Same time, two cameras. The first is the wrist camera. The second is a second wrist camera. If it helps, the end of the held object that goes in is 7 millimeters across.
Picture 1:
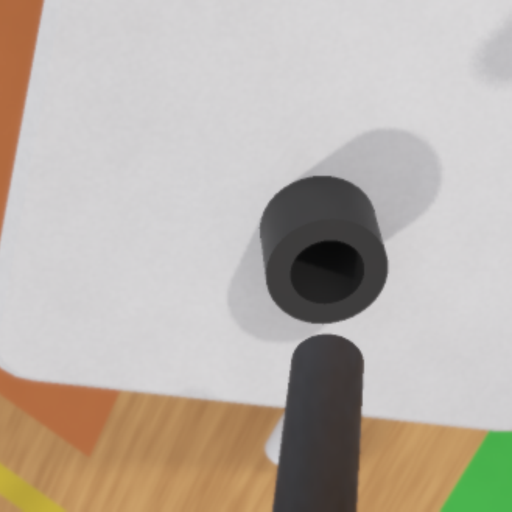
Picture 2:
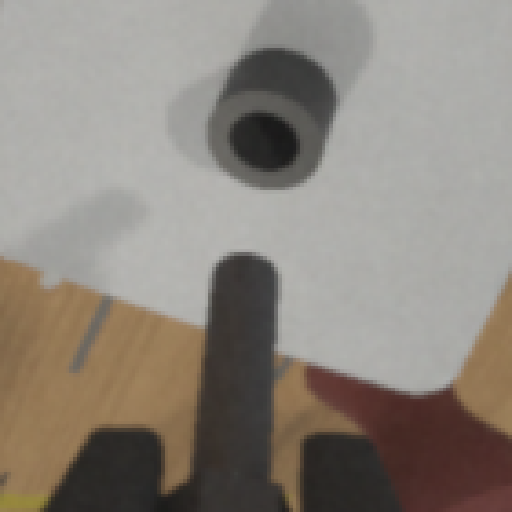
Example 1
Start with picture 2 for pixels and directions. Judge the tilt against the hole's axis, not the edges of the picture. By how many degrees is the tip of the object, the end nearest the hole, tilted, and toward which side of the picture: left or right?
8.9° to the left
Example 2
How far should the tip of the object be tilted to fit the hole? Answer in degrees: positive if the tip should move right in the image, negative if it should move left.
+8.9°
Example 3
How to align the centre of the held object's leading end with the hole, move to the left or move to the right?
Left
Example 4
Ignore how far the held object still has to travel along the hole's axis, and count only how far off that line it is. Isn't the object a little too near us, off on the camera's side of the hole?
No
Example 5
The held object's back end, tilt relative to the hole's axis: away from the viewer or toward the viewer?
Toward
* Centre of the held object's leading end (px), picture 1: x=327, y=363
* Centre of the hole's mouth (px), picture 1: x=327, y=272
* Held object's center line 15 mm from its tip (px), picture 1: x=317, y=477
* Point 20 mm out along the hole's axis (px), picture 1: x=350, y=386
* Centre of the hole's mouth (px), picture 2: x=264, y=142
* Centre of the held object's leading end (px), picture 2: x=245, y=278
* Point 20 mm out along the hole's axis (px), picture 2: x=223, y=252
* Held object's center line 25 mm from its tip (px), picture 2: x=231, y=459
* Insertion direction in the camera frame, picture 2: [0.16, -0.44, 0.88]
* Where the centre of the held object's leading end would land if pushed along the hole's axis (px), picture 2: x=283, y=165
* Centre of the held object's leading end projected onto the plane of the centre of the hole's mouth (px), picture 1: x=307, y=250
